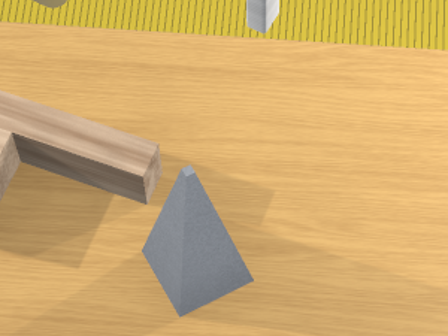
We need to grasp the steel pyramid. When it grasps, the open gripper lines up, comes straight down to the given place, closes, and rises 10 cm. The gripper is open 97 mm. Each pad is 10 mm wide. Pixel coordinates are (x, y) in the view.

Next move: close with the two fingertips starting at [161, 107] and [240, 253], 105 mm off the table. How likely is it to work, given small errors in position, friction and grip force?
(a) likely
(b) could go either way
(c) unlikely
b
